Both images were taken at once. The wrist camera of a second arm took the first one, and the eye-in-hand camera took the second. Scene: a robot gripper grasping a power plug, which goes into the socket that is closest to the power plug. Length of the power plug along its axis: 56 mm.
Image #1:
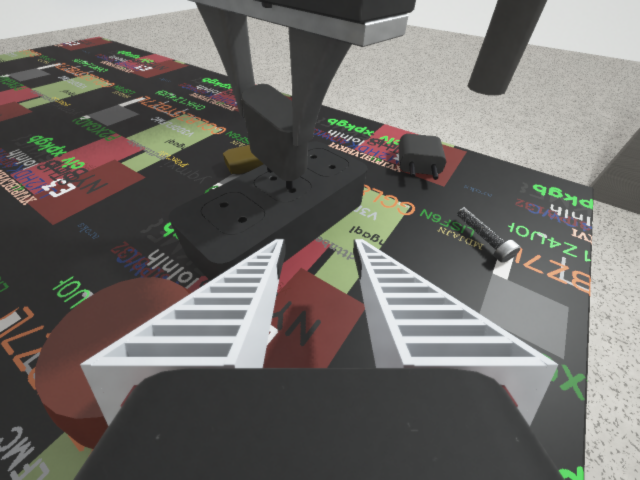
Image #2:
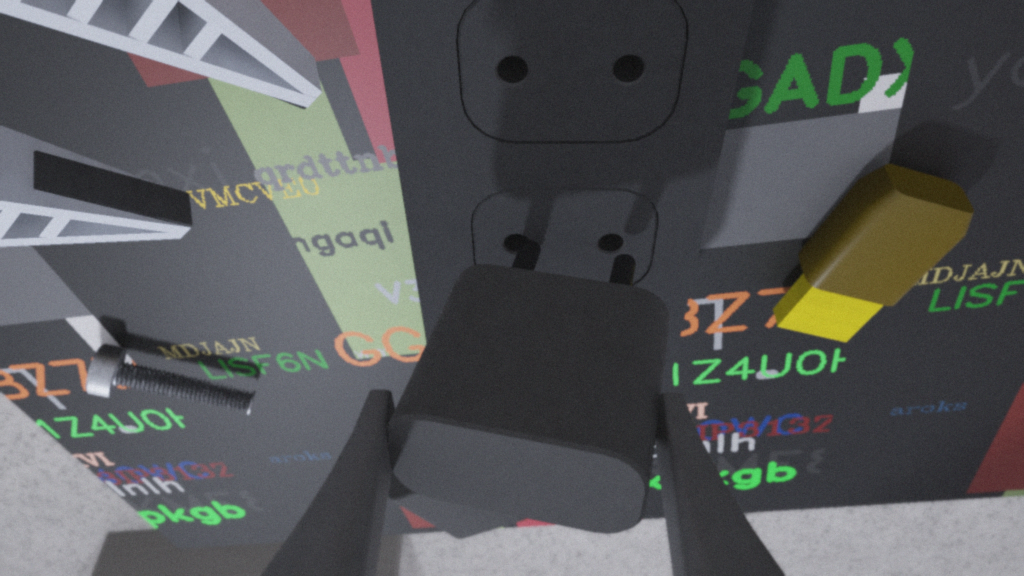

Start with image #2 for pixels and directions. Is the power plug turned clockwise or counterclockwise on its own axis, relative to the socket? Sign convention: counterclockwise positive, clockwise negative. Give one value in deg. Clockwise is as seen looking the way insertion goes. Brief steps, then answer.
Across its tip, its midline runs from (520, 245) to (635, 262)
Matched to the socket, that would run from (520, 246) to (635, 262)
So it's rolled about 1° clockwise
So: -1
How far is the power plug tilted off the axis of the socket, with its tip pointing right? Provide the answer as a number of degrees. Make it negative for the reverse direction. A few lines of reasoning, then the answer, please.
Tip at (577, 254)
50 mm back along its center line: (521, 446)
If it were straight, that would be at (589, 481)
The difference has a component of 65.3 px left
At about 6.51 px/mm, that's 65.3 / 6.51 = 10.0 mm
Its rear end leans asin(10.0 / 50) = 12° that way, so its tip points right
So: +12
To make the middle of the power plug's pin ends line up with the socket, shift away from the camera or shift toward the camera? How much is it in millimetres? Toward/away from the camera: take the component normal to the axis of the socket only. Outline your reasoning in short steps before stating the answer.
Image #2: tip at (577, 254), socket at (563, 244)
Image #1: tip at (279, 178), socket at (282, 184)
Let g be the gap along the axis, d the offset away from image #2's camera, and s the offset to the right in image #2
s ≈ 2.7 mm
In image #2 it looks 2.1 mm out along the axis: 0.7 g + 0.71 d - 0.01 s = 2.1
In image #1 it looks -1.5 mm across the axis (right is positive): 0.74 d - 0.68 s = -1.5
Solving: g = 2.6 mm, d = 0.5 mm
So: 0.5 mm toward
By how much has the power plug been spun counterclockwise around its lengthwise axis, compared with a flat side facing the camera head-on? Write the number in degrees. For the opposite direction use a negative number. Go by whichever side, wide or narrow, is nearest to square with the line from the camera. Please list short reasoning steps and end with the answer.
Across its tip, its midline runs from (520, 245) to (635, 262)
Square to the camera, that would run from (521, 238) to (633, 270)
So it's rolled about 9° counterclockwise
So: +9
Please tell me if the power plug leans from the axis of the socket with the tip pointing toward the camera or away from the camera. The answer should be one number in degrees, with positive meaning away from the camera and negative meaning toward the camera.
+10
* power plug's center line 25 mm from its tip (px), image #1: (277, 151)
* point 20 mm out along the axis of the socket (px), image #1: (280, 157)
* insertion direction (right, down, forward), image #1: [-0.03, 0.69, 0.73]
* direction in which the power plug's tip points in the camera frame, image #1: [-0.07, 0.48, 0.87]
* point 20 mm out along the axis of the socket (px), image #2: (566, 320)
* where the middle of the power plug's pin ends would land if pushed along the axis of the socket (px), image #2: (577, 244)
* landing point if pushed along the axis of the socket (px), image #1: (280, 182)
